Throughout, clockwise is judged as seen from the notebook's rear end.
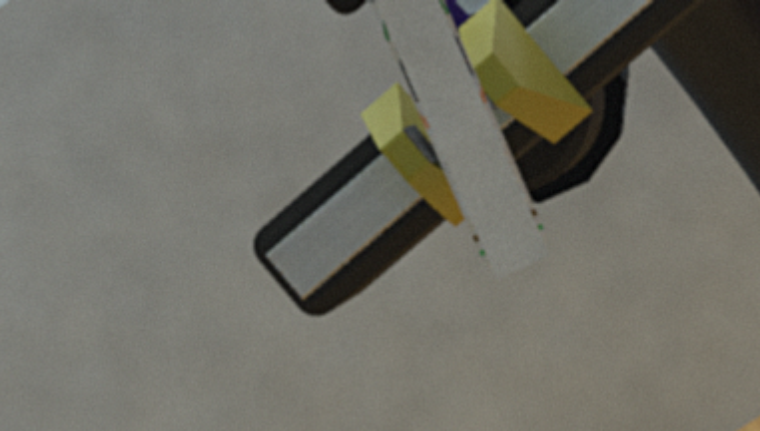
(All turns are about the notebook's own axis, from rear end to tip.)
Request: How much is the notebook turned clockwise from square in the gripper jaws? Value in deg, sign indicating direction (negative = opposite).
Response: -16
